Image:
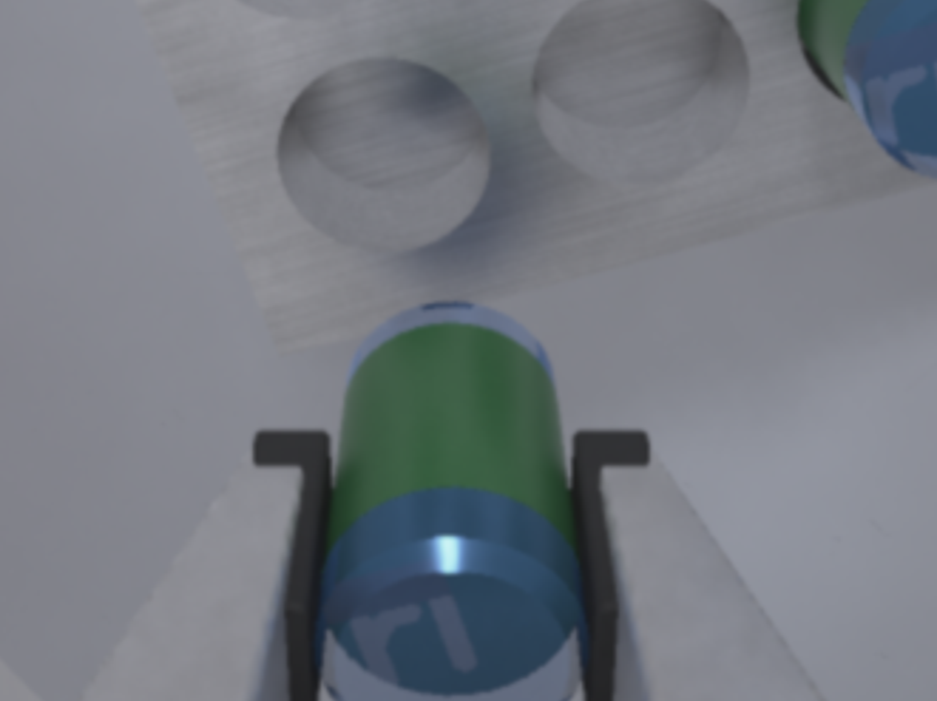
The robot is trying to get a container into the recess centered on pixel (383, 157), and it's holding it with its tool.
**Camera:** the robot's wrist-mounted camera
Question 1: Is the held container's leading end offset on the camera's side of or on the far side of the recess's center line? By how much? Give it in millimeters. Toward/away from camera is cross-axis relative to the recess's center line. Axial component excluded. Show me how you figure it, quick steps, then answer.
Leading end at (450, 383), recess at (383, 157)
Gap along the axis ≈ 22.0 mm
Pushed straight in, it lands at (450, 292)
Its miss has a component of 131.5 px away from the camera
Scale that way ≈ 6.47 px/mm
Offset = 131.5 / 6.47 = 20.3 mm
So: Far side, 20.3 mm
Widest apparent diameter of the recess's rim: 213 px
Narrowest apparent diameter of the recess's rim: 193 px
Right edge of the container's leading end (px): (538, 387)
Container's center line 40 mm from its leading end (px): (451, 626)
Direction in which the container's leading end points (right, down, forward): [0.00, -0.34, 0.94]
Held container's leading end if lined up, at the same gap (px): (374, 235)
